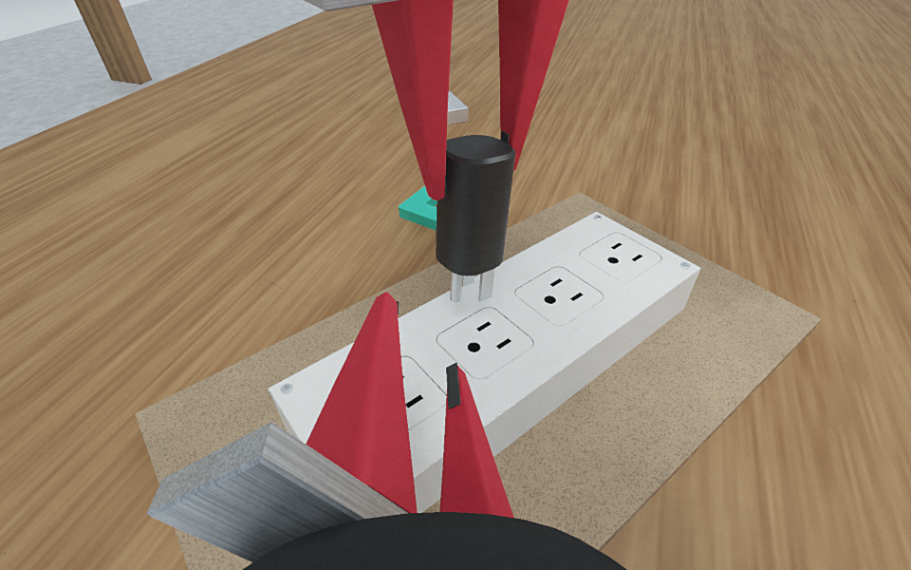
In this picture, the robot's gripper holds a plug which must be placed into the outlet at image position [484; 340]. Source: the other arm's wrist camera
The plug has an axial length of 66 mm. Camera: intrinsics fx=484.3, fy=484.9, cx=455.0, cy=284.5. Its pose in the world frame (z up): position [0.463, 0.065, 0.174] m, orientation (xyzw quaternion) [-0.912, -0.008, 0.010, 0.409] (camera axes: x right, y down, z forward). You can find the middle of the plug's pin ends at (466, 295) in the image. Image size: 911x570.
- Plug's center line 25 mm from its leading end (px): (470, 245)
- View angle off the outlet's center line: 42°
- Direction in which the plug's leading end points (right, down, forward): [-0.04, 0.81, 0.59]
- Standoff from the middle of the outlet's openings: 0.0106 m
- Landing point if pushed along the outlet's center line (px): (466, 312)
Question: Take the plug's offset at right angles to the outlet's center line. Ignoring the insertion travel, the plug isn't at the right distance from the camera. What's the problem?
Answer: It's too far from the camera.
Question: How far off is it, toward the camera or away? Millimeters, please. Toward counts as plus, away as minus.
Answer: -16.1 mm
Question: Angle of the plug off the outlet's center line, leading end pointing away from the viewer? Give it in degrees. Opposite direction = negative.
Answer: -6
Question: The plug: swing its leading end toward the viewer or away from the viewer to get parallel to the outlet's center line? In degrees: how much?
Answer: Away, 6°
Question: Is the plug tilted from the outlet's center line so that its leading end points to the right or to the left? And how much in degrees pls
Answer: Left, 3°
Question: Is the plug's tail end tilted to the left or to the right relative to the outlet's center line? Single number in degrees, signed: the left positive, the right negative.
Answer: -3
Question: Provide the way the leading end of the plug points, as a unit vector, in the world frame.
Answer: [-0.05, -0.10, -0.99]
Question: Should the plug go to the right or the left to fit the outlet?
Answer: It should go to the right.
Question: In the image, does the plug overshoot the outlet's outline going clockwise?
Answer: Yes.
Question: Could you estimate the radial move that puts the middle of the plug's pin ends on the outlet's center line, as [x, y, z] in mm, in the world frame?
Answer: [7.7, -16.3, 0.0]
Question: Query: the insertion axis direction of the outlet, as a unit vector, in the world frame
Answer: [0.00, 0.00, -1.00]
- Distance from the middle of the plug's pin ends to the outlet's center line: 0.0180 m
